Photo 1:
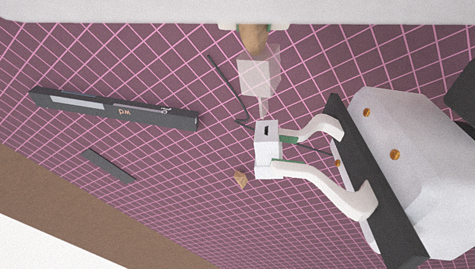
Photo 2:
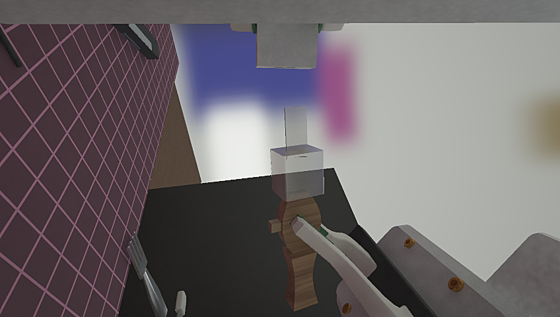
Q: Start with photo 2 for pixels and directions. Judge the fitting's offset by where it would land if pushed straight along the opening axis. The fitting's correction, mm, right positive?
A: -3.8 mm
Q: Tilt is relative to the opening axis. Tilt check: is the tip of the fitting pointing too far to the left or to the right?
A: left
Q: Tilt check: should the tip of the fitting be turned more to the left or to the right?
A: right
